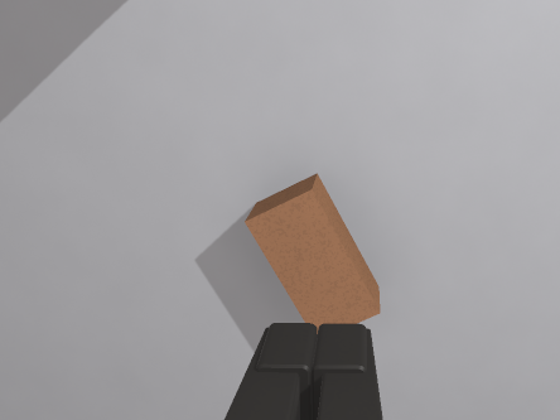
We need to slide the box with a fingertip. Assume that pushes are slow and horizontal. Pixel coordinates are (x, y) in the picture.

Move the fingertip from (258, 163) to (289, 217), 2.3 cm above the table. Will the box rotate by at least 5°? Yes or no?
No

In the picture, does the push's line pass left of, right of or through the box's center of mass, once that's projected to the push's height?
Through it
